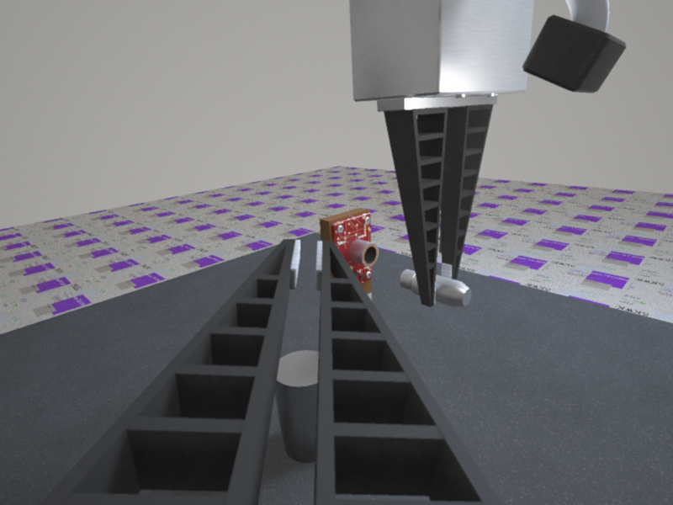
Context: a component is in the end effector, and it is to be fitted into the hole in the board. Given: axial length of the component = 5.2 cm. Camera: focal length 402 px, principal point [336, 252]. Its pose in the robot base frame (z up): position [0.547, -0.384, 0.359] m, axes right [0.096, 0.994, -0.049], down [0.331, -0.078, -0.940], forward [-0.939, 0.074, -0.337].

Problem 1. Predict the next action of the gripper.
Shift the component 9 mm toward the top of the picture and 5 mm toward the viewer. Then slide it straight in.

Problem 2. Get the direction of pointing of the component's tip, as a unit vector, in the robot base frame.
[-0.79, -0.62, -0.01]

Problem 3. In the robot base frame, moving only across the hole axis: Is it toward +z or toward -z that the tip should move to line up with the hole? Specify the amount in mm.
+z, 11 mm

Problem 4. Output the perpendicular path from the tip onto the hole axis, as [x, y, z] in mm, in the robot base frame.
[0.2, -0.3, 10.6]

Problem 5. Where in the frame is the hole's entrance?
[370, 255]

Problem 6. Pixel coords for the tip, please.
[403, 277]

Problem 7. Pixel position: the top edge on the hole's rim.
[373, 246]

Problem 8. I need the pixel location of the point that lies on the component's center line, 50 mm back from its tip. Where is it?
[464, 296]

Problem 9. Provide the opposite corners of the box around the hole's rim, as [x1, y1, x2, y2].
[364, 246, 376, 263]

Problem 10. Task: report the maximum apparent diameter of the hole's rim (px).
18 px

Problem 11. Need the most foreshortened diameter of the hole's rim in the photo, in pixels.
12 px

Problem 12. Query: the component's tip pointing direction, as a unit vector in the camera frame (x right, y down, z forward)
[-0.69, -0.20, 0.70]

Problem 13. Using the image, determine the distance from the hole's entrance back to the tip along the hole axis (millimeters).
32 mm

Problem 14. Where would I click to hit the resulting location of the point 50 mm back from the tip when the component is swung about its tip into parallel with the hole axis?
[464, 297]

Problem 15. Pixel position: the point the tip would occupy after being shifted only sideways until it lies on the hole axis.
[403, 264]

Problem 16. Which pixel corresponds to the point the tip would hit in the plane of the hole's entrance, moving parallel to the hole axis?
[370, 267]
